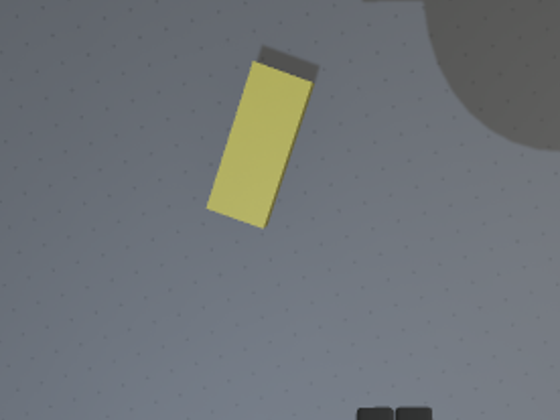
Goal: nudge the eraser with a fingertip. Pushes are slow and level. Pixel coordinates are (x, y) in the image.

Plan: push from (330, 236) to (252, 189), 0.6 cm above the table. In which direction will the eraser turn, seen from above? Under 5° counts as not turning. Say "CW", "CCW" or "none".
CW
